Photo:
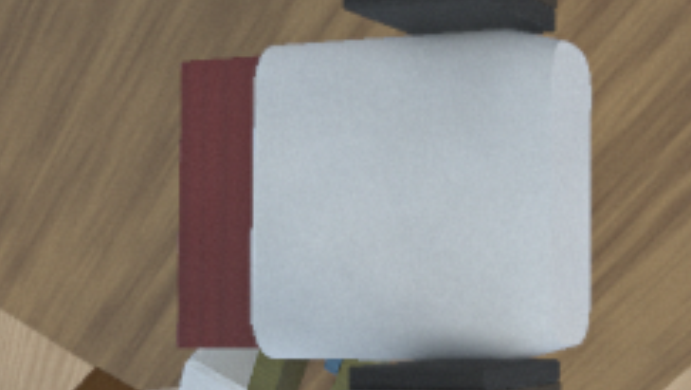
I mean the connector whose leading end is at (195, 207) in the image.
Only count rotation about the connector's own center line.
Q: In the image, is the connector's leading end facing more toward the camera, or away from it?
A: Away
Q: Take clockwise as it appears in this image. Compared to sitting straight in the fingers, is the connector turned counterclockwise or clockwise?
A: Clockwise
